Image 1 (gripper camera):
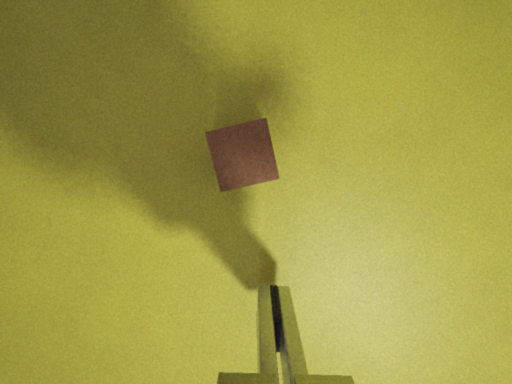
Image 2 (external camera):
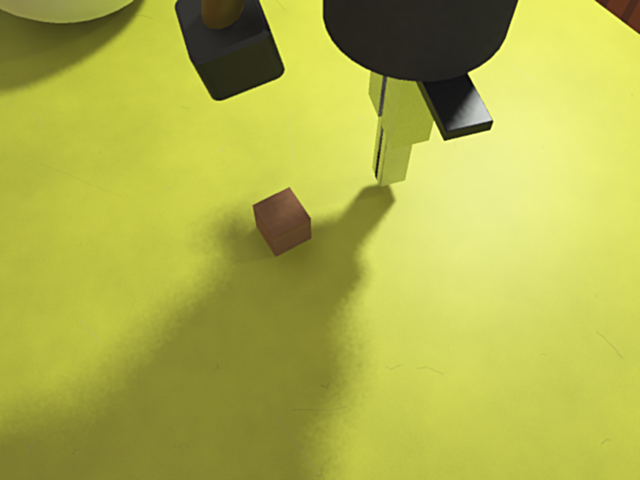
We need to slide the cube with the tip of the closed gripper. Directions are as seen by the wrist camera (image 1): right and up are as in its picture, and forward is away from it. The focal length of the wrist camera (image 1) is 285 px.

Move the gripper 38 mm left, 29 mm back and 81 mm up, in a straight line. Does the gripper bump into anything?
Yes

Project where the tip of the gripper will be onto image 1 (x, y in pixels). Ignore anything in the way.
(167, 99)

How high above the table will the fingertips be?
22 mm
